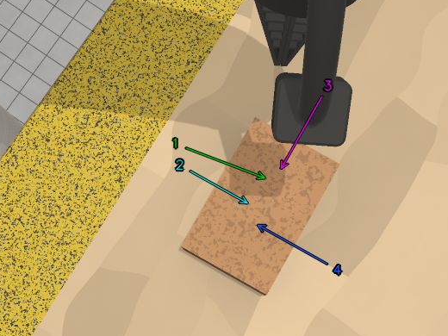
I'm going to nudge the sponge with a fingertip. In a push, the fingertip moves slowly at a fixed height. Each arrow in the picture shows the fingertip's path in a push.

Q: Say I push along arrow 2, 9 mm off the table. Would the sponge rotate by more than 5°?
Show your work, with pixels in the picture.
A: The push goes from (190, 171) to (247, 203).
In the picture, it goes mostly right.
The center of mass is at (259, 208).
The push's line passes through the center of mass.
Pushing right, through the center of mass, slides it with almost no turn.
Answer: No.
